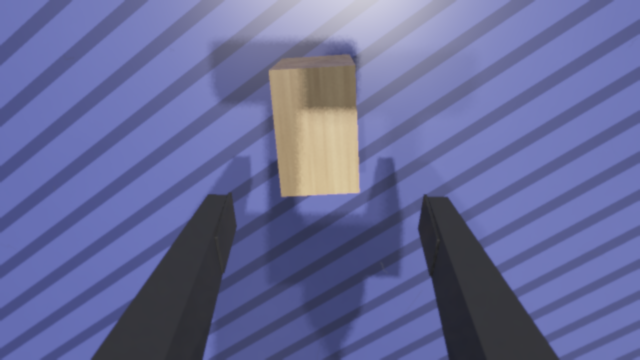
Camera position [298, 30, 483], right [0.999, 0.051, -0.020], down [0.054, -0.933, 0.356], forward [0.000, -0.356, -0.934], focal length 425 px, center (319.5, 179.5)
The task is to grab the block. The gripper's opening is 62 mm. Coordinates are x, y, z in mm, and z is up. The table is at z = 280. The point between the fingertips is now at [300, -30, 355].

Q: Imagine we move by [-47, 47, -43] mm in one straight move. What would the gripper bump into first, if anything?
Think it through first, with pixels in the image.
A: Path of the gripper's tip: [327, 210] to [214, 47]
Height above the table: 75 mm to 32 mm
After 46 mm, a finger hits the block at [343, 127].
Answer: The block
